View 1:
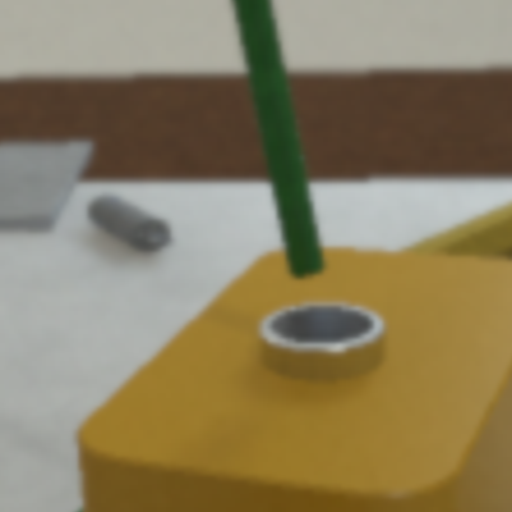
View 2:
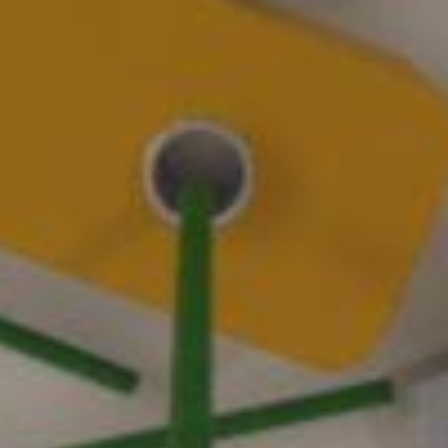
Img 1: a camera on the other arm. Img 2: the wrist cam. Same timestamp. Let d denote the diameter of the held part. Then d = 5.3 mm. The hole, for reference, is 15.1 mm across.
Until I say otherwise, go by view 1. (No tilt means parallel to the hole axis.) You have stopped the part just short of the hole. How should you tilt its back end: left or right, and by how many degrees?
Right, 9°

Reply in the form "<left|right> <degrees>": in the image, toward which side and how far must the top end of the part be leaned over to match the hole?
right 9
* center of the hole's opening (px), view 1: (321, 324)
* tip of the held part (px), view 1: (307, 270)
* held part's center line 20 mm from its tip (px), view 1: (280, 141)
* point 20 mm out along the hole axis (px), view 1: (319, 195)
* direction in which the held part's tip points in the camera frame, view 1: [0.23, 0.89, 0.39]
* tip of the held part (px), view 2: (196, 197)
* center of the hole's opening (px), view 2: (198, 175)
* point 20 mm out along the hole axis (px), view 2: (194, 198)
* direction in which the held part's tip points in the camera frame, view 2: [-0.03, -0.46, 0.89]
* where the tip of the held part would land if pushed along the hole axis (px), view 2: (197, 187)
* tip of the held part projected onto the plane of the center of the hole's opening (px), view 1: (308, 324)
